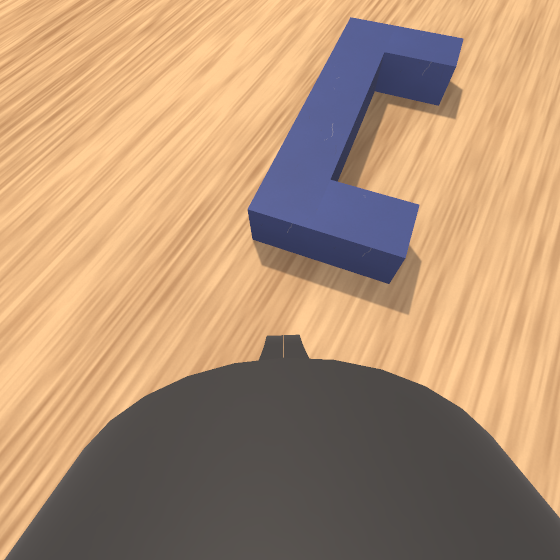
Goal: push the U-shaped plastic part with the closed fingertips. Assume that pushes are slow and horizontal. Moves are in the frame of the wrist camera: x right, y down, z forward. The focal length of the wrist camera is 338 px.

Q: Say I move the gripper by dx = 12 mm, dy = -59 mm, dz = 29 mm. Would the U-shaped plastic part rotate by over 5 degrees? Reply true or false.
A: false
